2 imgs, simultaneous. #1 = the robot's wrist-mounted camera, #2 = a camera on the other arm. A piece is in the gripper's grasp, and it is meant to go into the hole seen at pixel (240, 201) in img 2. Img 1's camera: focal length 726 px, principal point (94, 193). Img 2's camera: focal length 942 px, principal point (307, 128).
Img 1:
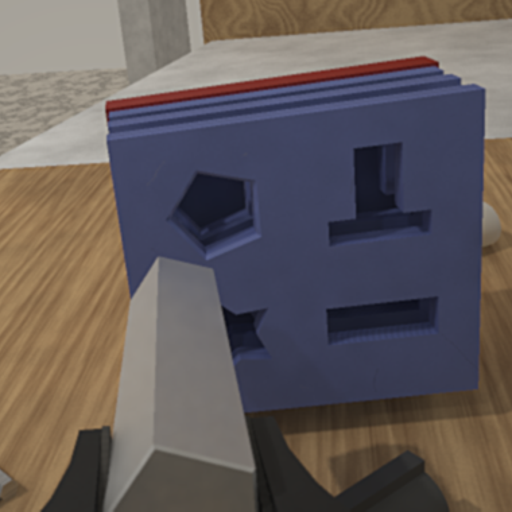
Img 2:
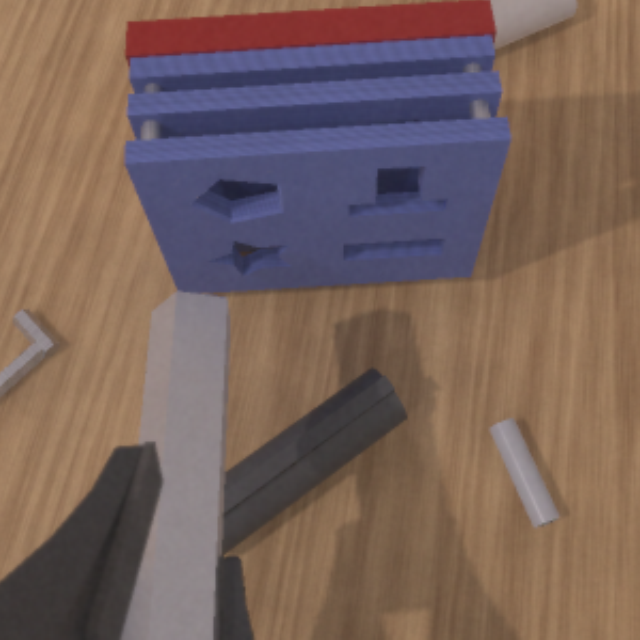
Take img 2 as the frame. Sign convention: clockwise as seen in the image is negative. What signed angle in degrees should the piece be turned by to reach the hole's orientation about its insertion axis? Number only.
2

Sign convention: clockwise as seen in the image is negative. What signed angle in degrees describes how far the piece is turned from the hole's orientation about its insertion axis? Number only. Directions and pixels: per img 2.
-2

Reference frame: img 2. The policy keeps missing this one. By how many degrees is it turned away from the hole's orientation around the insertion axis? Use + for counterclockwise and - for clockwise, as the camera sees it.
-2°

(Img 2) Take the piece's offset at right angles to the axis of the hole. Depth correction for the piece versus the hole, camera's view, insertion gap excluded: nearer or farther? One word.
nearer

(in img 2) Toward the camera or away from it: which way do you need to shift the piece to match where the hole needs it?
Toward

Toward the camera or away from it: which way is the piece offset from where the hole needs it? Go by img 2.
Away

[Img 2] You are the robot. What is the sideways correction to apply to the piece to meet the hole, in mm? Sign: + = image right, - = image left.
+12.5 mm

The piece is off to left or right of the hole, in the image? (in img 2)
Left

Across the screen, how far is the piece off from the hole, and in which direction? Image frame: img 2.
12.5 mm to the left

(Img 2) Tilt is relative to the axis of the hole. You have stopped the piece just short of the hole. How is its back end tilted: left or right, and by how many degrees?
Left, 3°

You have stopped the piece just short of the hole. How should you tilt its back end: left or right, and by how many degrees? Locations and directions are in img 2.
Right, 3°

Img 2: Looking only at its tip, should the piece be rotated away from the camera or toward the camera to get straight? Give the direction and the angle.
Toward the camera, 8°

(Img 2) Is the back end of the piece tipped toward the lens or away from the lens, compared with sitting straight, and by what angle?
Toward the lens, 8°
